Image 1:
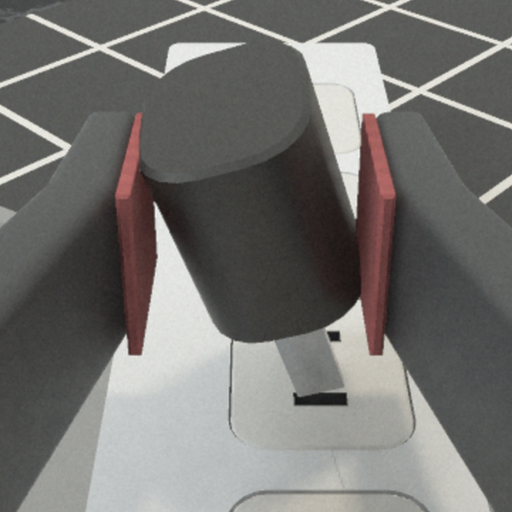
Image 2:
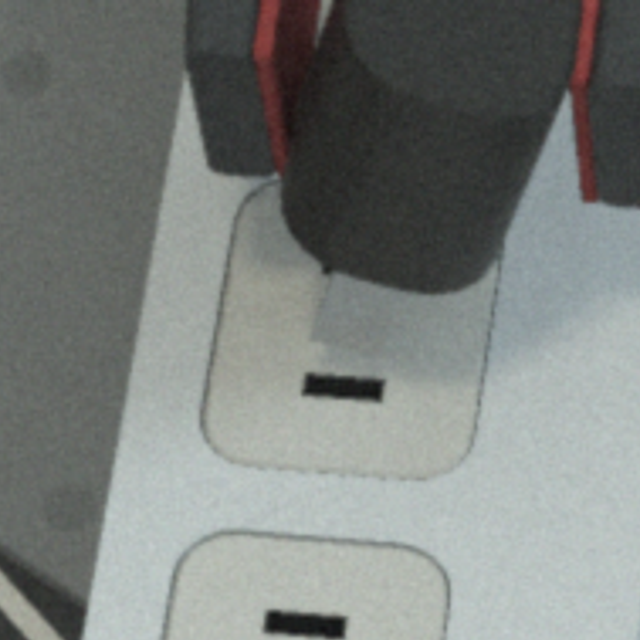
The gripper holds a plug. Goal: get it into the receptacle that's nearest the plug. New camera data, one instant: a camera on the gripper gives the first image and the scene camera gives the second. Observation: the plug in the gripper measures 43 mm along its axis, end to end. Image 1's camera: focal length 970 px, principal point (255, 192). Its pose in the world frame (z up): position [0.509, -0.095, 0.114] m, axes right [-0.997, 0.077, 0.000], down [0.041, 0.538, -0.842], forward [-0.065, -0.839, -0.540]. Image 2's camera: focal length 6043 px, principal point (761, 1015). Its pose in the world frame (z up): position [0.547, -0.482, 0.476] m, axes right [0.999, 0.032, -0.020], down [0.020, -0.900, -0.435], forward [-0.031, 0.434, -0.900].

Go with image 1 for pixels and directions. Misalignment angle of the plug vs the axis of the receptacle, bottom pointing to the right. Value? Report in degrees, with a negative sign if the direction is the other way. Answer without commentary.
16
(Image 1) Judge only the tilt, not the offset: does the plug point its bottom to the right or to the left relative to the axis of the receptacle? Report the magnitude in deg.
right, 16°
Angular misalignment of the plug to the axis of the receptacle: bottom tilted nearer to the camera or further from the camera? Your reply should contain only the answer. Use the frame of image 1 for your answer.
further
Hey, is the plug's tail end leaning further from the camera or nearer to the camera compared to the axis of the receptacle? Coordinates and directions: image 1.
nearer
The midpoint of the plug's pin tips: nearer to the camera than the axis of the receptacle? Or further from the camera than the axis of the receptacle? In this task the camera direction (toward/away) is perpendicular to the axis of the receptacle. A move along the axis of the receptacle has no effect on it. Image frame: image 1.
nearer
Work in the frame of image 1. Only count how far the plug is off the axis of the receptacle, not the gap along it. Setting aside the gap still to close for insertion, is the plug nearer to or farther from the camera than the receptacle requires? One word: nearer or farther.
nearer
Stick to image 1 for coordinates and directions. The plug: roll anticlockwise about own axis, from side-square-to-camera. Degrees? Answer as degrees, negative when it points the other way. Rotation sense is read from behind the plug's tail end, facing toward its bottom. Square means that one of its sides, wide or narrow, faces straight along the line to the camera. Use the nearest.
-12
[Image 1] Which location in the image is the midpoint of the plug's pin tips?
(318, 353)
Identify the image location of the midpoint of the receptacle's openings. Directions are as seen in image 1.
(317, 366)
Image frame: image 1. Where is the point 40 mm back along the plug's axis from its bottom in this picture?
(228, 121)
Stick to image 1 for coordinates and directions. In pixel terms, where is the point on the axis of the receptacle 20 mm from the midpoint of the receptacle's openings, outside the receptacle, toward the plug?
(323, 250)
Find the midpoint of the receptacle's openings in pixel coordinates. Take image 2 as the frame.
(353, 326)
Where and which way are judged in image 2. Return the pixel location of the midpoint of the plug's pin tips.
(353, 288)
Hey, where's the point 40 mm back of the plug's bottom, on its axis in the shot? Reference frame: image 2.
(462, 8)
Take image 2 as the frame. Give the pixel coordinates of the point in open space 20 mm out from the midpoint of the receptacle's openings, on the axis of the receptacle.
(334, 201)
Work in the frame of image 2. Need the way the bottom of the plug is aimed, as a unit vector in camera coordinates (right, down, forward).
[-0.28, 0.48, 0.83]
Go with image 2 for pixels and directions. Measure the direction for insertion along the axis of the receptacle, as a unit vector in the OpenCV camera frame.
[0.02, 0.44, 0.90]
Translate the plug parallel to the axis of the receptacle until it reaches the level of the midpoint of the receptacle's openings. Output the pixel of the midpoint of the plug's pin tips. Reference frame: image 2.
(357, 312)
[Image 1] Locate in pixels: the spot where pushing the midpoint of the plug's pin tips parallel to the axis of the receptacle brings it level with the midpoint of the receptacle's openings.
(317, 374)
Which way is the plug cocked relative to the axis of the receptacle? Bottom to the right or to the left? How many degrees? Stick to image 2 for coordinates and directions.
left, 18°
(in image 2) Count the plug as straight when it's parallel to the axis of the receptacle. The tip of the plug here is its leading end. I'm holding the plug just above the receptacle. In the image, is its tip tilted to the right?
No
